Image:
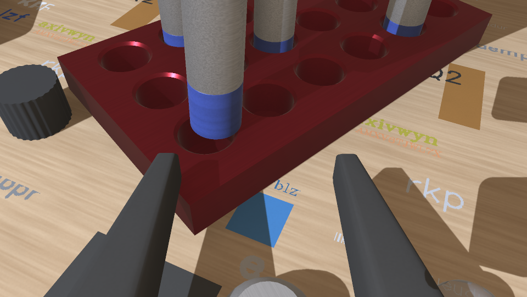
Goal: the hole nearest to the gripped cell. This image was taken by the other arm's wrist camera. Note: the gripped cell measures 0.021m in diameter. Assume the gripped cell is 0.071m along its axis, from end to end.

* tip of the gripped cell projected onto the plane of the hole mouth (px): (216, 122)
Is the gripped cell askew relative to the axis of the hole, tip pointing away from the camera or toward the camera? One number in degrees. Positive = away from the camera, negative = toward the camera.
1
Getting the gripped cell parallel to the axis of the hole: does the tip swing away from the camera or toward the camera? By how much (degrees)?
toward, 1 degree
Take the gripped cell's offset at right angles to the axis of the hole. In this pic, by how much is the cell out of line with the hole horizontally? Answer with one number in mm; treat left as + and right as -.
-4.3 mm
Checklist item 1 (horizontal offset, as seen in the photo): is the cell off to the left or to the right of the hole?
Right
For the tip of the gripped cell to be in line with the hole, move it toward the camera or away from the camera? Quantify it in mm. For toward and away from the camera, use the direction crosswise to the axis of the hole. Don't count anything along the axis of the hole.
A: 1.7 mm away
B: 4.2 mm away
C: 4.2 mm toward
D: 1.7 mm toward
C
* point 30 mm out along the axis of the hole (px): (200, 69)
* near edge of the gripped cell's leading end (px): (217, 139)
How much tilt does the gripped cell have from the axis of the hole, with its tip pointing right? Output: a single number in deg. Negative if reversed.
-2
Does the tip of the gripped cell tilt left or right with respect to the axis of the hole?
left
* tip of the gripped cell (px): (216, 121)
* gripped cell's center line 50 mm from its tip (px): (214, 9)
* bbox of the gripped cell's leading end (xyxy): [190, 105, 241, 140]
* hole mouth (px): (206, 130)
